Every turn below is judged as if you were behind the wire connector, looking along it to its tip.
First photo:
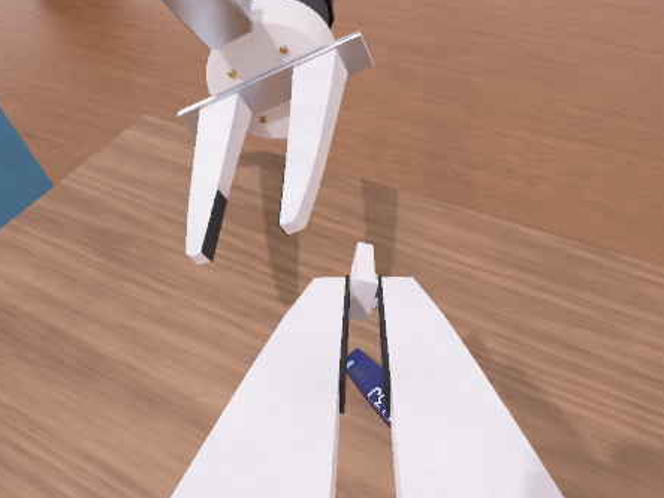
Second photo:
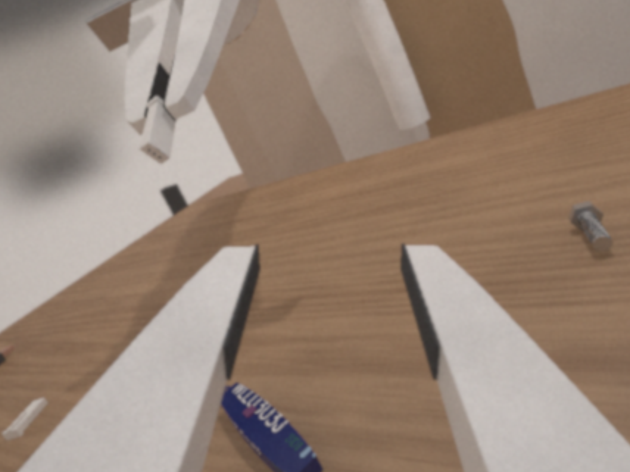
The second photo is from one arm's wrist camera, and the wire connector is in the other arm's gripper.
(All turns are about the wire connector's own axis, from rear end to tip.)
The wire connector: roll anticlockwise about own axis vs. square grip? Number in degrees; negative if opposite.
-13.7
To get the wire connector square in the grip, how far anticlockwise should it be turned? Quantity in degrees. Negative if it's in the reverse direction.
13.7
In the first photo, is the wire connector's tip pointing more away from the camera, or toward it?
away
